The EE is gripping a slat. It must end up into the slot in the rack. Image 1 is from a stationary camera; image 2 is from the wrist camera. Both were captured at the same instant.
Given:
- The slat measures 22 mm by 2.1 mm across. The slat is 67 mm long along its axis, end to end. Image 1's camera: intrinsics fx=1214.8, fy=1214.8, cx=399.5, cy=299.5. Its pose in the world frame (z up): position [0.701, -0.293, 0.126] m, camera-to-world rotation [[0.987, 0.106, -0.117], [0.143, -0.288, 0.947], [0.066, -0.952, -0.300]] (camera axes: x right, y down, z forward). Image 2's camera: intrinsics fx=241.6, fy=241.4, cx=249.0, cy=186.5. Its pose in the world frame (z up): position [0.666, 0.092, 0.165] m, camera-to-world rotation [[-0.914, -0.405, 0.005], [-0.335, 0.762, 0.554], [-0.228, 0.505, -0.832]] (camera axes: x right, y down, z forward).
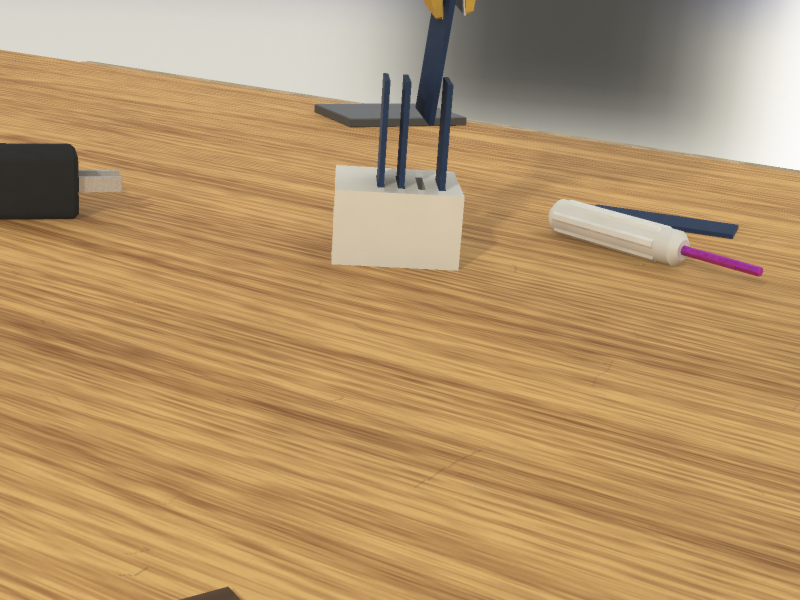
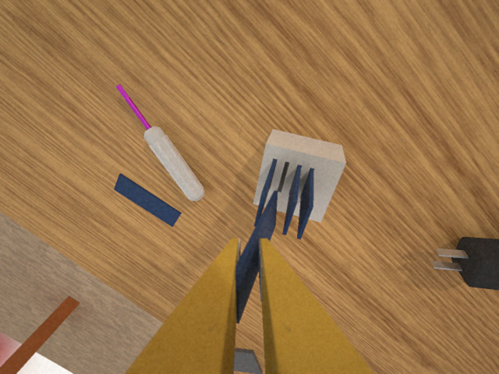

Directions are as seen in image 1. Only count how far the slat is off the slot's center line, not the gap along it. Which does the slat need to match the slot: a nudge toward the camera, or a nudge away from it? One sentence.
It needs a nudge toward the camera.
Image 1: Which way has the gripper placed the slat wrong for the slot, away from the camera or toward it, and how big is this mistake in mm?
Away from the camera, 7 mm.
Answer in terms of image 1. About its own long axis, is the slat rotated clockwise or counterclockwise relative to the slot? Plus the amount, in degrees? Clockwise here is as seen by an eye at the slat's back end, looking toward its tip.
counterclockwise, 11.2°
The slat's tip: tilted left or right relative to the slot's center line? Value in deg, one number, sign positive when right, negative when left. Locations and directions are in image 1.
-5.5
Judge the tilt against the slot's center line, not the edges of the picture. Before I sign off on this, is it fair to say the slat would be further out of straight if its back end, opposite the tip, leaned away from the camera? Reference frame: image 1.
No
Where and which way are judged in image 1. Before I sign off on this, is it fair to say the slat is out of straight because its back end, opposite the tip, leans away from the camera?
No
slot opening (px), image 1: (420, 183)
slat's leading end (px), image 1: (424, 116)
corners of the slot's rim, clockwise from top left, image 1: (415, 177), (422, 177), (425, 190), (418, 189)
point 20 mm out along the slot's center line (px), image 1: (424, 132)
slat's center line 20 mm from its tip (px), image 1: (433, 66)
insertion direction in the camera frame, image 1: [-0.07, 0.95, 0.30]
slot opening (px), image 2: (283, 177)
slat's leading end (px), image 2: (275, 208)
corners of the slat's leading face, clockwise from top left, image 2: (274, 190), (277, 190), (276, 224), (272, 224)
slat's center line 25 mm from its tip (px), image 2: (265, 231)
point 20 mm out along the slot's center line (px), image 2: (279, 194)
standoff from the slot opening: 25 mm
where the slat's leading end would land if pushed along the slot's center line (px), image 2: (280, 186)
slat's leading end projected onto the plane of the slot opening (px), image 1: (419, 179)
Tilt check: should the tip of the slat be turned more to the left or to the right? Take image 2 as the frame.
left
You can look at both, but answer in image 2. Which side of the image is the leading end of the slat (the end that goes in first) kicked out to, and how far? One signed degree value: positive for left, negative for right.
-4.7°
